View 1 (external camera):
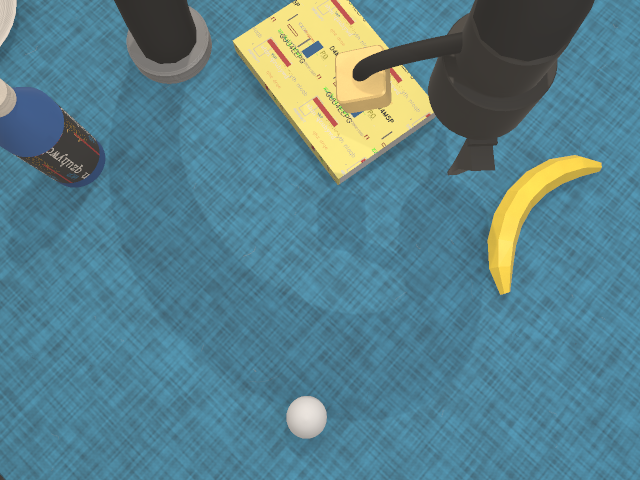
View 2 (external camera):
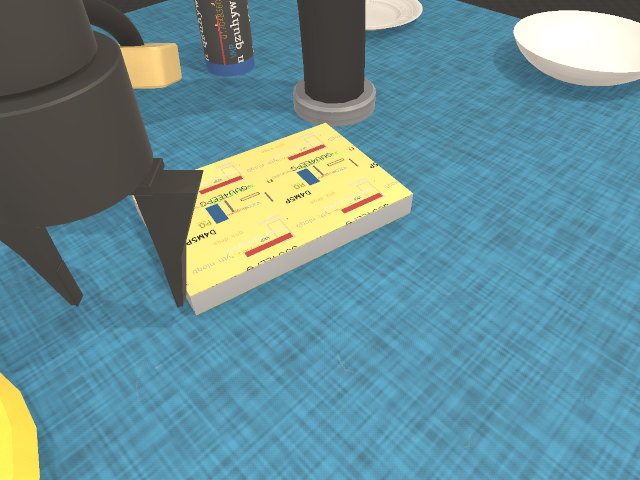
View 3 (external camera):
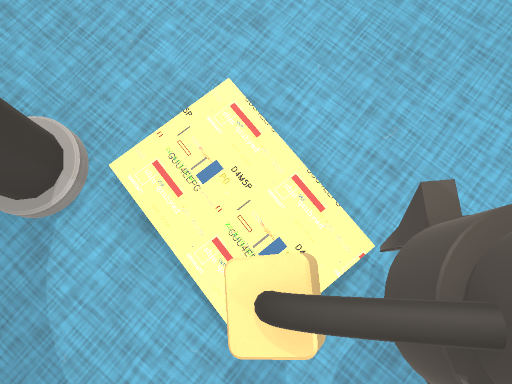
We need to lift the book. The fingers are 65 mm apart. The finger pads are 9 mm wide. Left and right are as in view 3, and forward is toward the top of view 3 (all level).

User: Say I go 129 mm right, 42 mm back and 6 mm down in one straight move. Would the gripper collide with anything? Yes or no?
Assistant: Yes
